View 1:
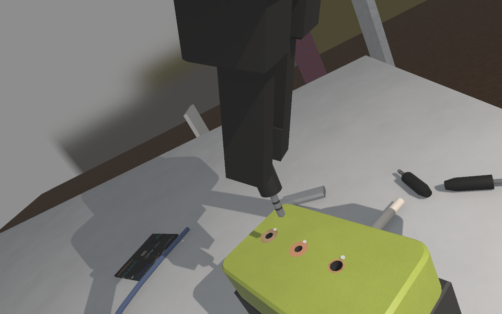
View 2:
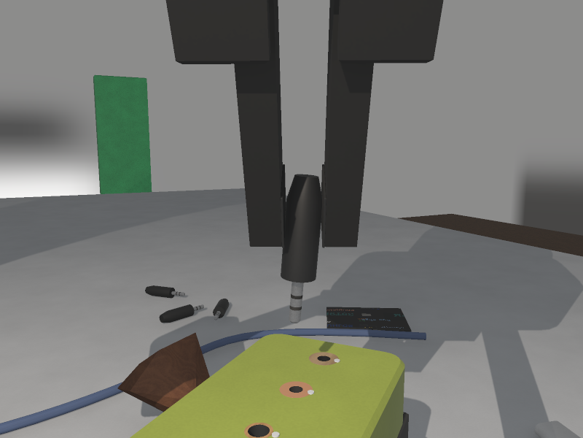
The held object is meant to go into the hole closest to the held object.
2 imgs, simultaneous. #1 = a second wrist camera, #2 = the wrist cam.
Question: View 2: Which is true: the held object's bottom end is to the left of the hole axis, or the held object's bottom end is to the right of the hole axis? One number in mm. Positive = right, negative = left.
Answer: -0.5
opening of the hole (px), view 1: (298, 248)
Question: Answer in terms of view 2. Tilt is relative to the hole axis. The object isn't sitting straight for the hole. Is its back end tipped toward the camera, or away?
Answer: Toward
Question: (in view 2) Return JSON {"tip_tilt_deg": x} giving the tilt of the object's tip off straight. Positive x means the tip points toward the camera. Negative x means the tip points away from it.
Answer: {"tip_tilt_deg": -3}
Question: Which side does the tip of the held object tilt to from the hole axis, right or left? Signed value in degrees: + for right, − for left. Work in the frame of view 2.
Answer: -5
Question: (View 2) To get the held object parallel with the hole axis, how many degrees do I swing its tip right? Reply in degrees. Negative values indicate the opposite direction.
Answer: 5
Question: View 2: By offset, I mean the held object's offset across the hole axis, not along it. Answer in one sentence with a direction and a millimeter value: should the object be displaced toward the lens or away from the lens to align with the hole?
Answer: It should be displaced 1.5 mm away from the lens.
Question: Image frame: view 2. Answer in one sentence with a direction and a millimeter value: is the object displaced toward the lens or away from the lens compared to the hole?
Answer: It is displaced 1.5 mm toward the lens.
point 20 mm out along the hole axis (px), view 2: (296, 327)
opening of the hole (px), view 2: (296, 389)
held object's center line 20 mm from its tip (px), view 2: (299, 257)
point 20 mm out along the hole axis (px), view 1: (281, 218)
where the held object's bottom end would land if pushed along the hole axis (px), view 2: (294, 391)
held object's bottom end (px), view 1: (281, 215)
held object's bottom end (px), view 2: (294, 321)
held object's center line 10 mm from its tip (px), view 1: (274, 198)
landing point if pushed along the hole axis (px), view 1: (300, 249)
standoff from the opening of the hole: 22.4 mm
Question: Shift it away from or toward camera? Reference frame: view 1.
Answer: Away
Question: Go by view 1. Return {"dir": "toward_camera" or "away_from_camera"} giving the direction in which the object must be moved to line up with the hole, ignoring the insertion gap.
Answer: {"dir": "away_from_camera"}
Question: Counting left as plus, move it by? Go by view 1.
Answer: 0.9 mm
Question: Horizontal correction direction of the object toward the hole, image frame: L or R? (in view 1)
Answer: L
